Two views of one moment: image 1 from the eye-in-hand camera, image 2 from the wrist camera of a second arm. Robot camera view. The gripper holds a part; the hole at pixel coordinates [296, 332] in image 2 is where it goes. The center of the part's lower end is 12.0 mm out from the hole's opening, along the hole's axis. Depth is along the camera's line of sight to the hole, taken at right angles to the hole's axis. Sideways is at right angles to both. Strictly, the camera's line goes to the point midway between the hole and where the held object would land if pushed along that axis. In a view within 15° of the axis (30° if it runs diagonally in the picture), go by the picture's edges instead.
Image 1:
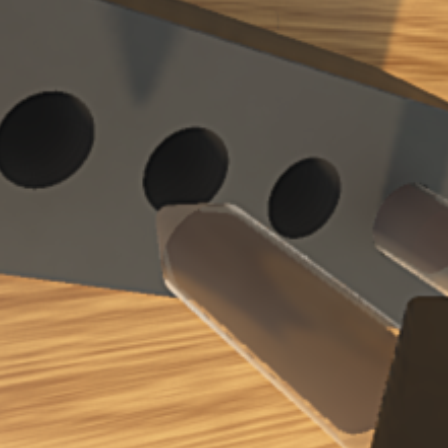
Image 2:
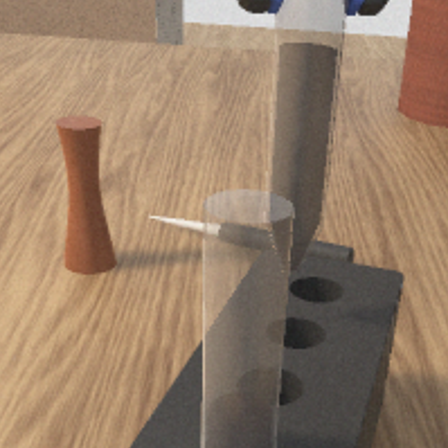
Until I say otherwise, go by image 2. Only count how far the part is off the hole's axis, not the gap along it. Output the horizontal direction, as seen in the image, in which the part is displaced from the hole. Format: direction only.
left
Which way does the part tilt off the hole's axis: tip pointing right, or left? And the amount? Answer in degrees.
0°
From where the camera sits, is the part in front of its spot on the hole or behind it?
behind
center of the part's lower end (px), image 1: (166,217)
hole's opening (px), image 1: (186,171)
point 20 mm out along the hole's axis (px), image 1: (251,219)
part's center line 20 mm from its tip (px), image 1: (235,273)
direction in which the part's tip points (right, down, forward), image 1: [-0.63, -0.24, 0.74]
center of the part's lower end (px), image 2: (290,271)
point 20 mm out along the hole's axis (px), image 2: (302,258)
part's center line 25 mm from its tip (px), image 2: (298,172)
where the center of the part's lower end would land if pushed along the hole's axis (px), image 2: (287,314)
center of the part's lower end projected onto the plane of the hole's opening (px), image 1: (130,187)
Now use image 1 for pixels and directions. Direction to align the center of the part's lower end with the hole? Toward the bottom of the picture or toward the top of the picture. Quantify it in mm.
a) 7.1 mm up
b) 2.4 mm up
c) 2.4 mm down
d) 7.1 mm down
a
